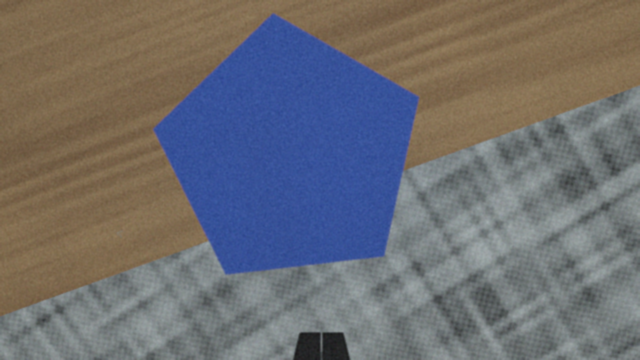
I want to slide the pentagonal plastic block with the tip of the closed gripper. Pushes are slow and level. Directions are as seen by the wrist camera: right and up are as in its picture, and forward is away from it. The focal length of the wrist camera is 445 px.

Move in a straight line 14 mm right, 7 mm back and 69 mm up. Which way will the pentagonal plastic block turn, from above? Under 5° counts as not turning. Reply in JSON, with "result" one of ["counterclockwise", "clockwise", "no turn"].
{"result": "counterclockwise"}

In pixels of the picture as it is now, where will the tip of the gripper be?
(368, 128)
